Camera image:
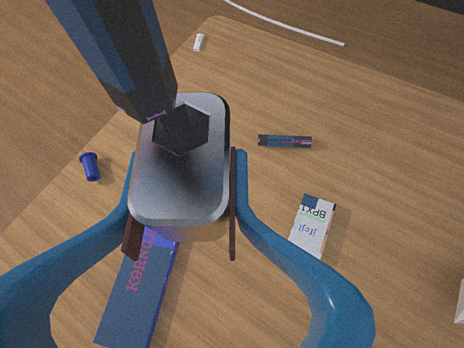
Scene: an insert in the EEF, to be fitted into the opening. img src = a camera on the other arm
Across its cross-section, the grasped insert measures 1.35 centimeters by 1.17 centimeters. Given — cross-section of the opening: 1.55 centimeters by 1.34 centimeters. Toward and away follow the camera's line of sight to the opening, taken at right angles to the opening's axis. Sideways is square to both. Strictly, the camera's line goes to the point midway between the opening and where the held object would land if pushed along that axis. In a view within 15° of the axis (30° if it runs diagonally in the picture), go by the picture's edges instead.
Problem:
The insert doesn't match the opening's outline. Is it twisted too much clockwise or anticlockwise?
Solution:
clockwise
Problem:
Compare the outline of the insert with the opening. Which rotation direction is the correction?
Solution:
Counterclockwise
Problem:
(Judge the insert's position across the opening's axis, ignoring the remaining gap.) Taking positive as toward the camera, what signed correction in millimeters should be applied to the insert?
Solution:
+2 mm
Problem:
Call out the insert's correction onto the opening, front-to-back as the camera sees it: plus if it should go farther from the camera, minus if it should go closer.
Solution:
-2 mm
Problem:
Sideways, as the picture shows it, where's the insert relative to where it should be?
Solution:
Too far left
